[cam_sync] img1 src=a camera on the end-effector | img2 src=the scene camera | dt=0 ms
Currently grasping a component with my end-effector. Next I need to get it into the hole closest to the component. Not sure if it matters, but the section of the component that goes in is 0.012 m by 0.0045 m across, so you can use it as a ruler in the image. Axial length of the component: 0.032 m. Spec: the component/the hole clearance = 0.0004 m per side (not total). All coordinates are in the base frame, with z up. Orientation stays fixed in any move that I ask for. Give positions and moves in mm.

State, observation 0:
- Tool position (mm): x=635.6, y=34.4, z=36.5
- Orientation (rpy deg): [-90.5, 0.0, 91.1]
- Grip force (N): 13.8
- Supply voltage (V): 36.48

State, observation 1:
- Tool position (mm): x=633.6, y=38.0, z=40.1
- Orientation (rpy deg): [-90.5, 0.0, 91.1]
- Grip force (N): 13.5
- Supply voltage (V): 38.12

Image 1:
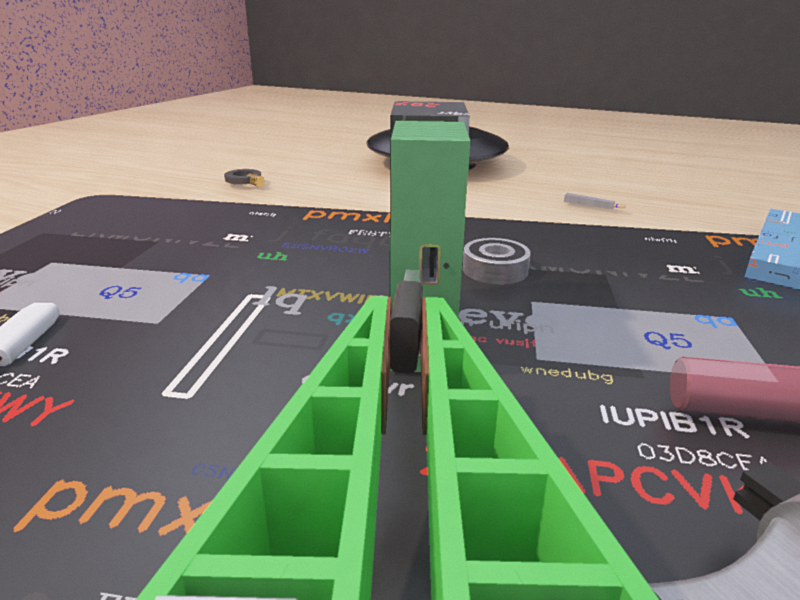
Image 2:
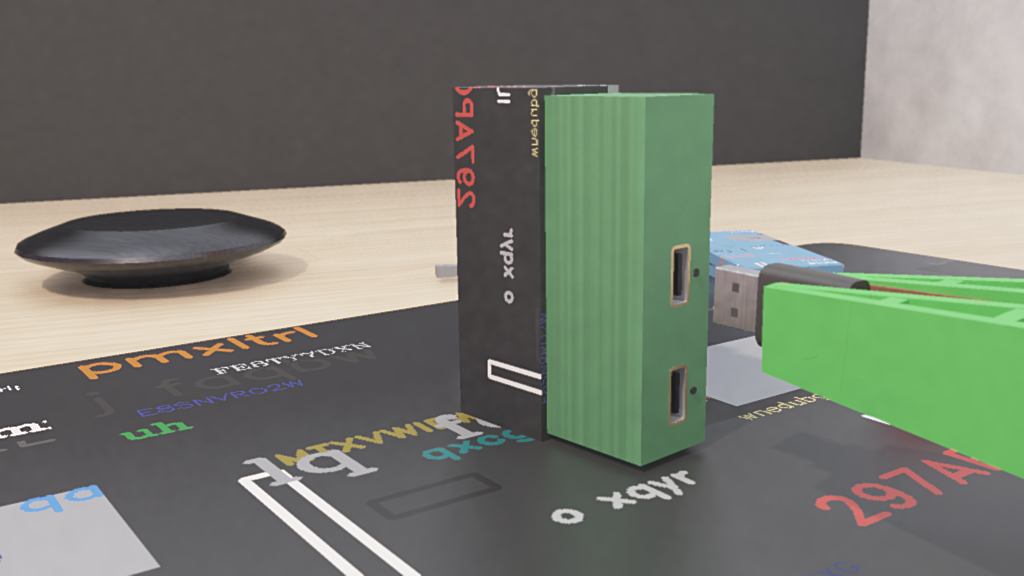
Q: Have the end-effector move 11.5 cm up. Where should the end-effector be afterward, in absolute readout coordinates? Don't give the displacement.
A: x=633.6, y=38.0, z=155.1
